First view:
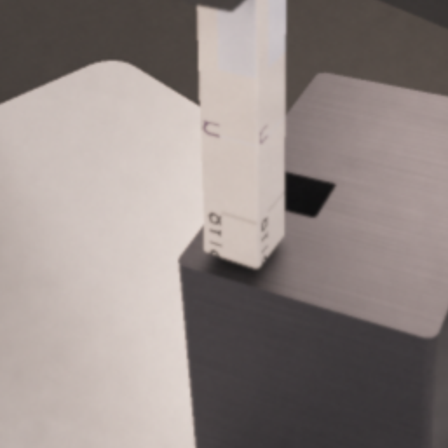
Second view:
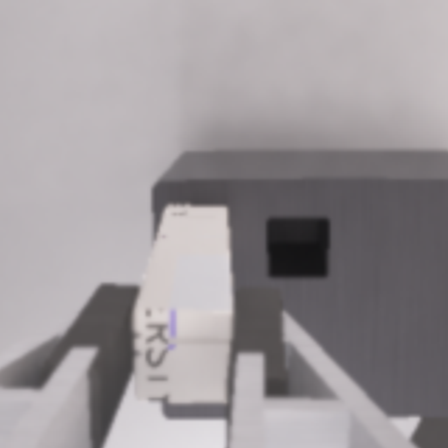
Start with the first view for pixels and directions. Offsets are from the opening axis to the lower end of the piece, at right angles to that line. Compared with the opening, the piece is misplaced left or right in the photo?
Left

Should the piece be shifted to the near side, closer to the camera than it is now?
No

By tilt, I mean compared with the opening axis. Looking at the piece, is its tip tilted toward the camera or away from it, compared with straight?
toward

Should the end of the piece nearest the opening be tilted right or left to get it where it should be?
right
